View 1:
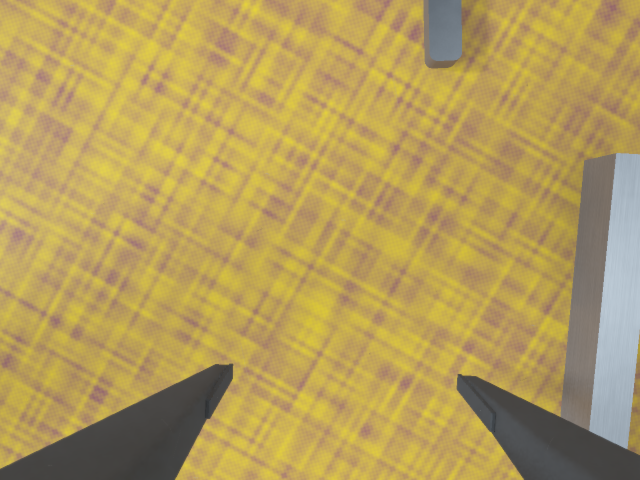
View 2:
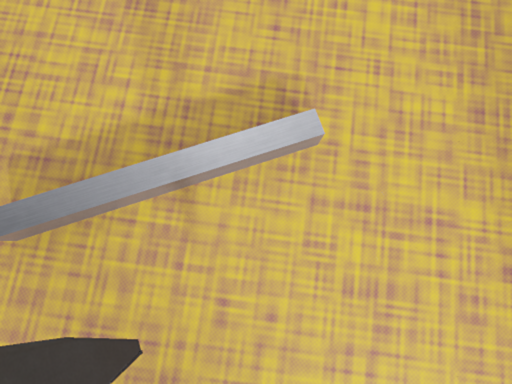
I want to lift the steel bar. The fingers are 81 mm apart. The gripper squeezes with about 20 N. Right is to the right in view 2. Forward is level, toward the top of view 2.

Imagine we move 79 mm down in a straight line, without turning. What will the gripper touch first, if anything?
The table
